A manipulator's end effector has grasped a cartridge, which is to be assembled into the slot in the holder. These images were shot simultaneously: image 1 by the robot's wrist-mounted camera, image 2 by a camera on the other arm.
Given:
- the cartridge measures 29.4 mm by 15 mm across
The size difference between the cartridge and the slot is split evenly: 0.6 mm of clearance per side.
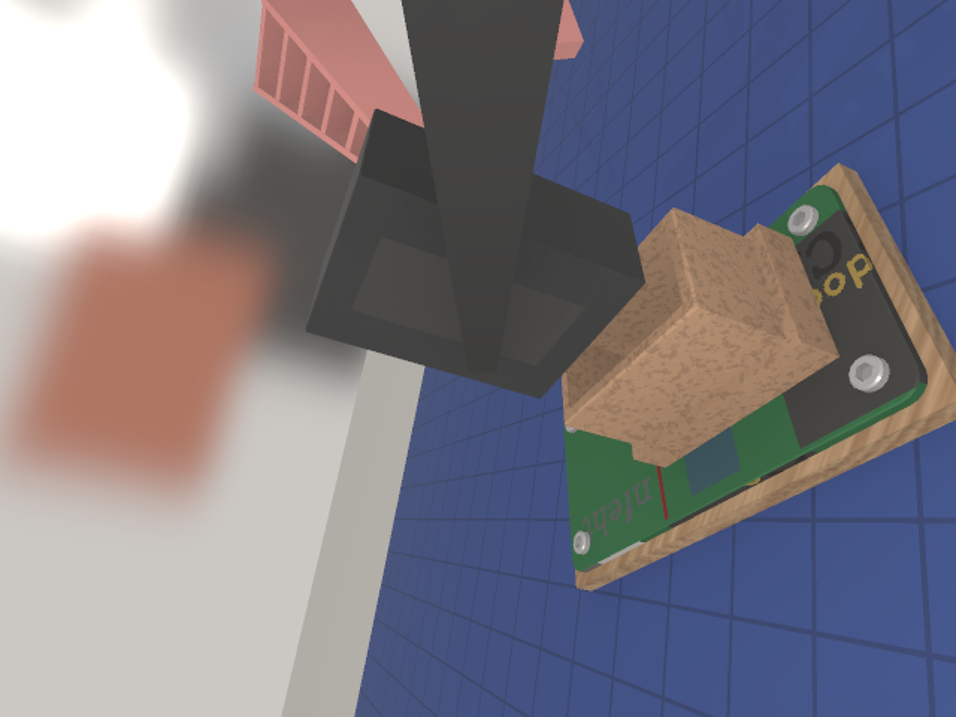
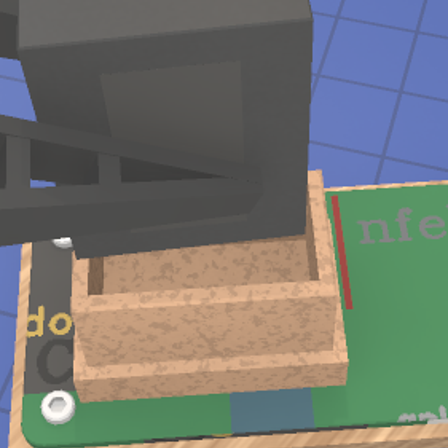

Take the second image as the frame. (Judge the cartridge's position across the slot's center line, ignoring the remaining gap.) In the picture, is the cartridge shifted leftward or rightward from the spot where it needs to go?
It's shifted leftward.

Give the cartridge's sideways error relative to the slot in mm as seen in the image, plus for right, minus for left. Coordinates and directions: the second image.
-1.4 mm

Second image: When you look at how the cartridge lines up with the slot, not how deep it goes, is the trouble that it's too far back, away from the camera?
Yes

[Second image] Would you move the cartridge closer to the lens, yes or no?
Yes

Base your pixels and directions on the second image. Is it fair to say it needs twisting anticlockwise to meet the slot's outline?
No

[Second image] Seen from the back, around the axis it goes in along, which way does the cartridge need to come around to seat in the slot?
Clockwise
